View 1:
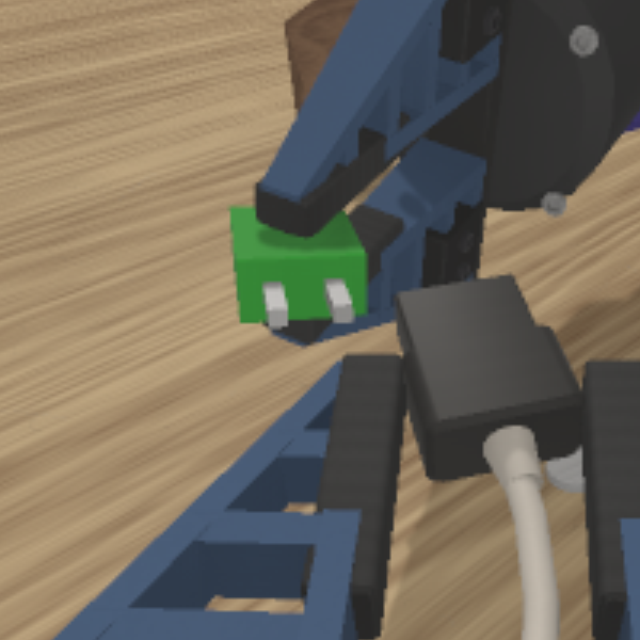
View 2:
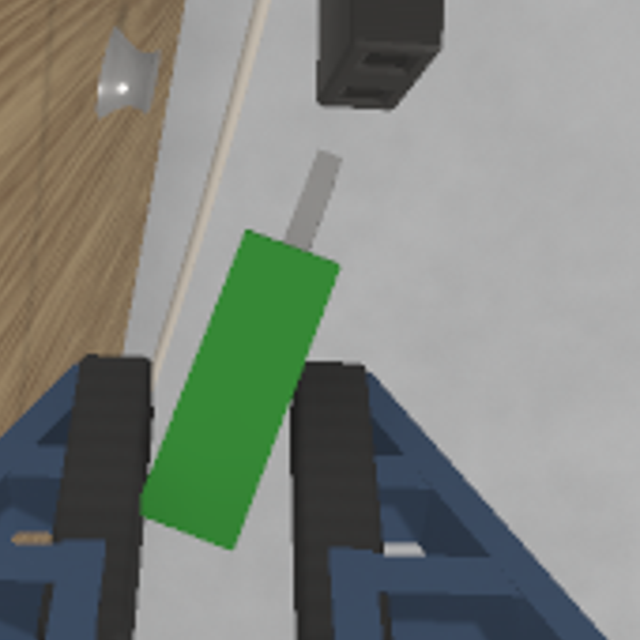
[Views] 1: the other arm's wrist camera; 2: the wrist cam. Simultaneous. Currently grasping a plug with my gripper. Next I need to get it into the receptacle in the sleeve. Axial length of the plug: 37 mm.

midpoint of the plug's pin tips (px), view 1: (311, 316)
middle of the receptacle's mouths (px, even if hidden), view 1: (454, 303)
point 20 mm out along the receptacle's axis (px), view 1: (419, 211)
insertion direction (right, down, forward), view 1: [0.26, 0.67, -0.69]
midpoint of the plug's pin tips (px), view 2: (326, 170)
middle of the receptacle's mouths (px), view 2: (374, 81)
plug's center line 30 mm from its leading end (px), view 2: (213, 463)
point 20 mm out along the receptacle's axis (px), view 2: (370, 325)
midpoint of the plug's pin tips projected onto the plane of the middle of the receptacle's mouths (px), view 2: (326, 141)
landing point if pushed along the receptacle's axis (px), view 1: (314, 331)

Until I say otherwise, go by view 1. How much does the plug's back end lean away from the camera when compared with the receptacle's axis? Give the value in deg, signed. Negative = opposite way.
19.1

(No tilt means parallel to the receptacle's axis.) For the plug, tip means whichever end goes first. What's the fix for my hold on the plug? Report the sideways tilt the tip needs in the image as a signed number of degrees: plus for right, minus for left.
-3.3°

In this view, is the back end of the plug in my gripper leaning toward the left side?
Yes

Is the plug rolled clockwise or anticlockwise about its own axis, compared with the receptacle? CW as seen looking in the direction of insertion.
anticlockwise
